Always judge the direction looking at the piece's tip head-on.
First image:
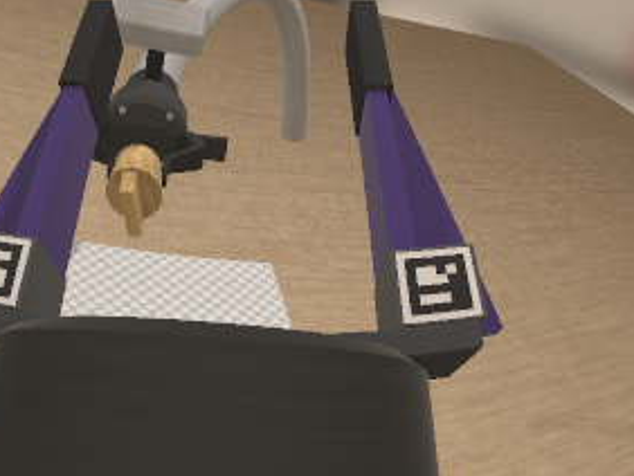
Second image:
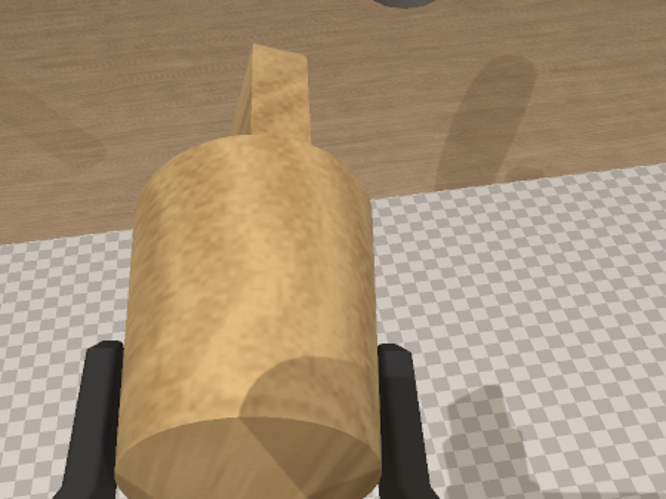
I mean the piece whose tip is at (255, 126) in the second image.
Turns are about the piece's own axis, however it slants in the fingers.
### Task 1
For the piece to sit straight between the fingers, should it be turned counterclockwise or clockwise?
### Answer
Clockwise
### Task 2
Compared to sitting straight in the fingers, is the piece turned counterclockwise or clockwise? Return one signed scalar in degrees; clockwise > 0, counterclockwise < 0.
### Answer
-12
